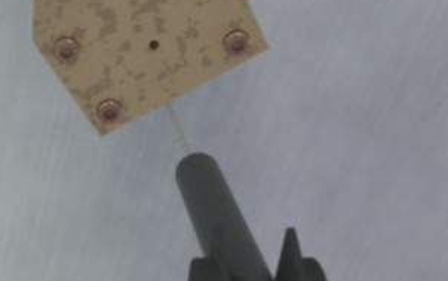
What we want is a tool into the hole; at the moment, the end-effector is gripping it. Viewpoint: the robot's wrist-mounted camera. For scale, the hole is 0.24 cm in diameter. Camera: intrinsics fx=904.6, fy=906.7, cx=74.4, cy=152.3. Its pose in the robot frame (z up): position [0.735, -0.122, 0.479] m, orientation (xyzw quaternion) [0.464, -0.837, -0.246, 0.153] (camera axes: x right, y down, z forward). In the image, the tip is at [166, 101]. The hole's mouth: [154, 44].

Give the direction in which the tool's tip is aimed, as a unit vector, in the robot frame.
[-0.13, 0.11, -0.98]
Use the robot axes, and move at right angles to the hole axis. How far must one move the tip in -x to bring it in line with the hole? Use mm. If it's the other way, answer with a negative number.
2
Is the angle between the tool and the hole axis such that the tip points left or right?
left
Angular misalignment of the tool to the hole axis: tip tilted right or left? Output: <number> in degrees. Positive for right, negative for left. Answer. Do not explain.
-4
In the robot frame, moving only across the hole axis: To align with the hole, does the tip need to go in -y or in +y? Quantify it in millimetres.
1 mm +y
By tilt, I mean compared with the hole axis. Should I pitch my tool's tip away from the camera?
No.
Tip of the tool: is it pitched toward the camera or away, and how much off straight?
Away, 9°
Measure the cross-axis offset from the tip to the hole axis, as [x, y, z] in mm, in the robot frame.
[-2.2, 0.7, 0.0]
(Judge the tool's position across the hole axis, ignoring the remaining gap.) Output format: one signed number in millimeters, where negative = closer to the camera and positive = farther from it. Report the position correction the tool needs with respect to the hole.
2
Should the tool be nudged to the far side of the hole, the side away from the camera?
Yes
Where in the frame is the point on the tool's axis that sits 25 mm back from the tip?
[188, 153]
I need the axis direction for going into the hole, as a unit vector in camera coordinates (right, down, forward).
[-0.03, -0.55, 0.83]
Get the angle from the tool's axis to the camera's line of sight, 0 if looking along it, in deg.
23
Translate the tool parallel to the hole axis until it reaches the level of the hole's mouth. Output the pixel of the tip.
[152, 35]
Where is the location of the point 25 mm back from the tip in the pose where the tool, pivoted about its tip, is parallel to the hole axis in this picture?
[183, 175]
